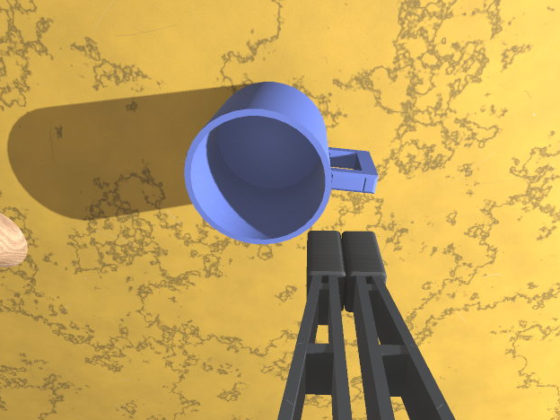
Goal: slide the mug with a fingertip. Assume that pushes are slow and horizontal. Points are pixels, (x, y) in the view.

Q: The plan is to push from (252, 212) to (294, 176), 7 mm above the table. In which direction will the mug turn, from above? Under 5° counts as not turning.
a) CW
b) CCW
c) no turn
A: b
